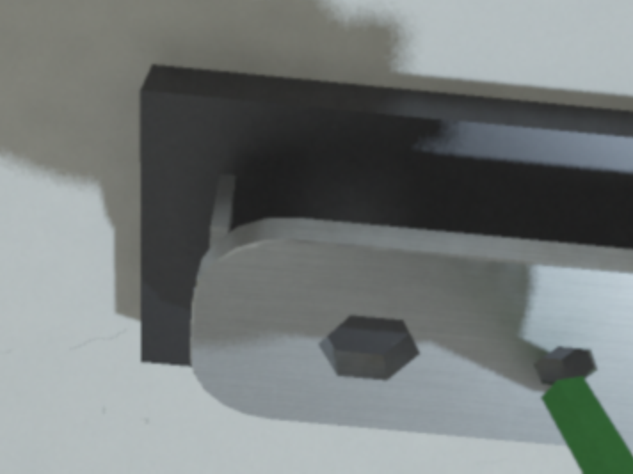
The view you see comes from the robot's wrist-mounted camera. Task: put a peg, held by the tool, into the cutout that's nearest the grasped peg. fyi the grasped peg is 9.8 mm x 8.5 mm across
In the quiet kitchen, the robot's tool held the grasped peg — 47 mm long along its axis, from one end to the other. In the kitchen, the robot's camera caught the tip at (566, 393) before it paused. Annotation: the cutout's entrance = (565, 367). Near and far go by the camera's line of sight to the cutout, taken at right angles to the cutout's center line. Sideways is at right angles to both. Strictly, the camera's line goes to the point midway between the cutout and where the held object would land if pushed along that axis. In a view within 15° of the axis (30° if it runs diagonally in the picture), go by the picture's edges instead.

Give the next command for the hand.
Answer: Tilt the peg's back end 8° to the left and 5° toward the viewer, pivoting on its tip. Turn it 7° clockwise, as seen from its back end. Move the peg 1.8 mm to the right and 3.3 mm toward the viewer. Then push it straight in.
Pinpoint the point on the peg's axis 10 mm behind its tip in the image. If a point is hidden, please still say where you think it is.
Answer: (599, 450)
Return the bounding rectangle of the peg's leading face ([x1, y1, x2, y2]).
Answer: [541, 376, 590, 409]
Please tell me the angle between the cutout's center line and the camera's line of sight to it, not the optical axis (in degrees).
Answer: 56
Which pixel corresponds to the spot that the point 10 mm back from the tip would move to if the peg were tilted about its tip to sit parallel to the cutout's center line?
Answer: (590, 450)
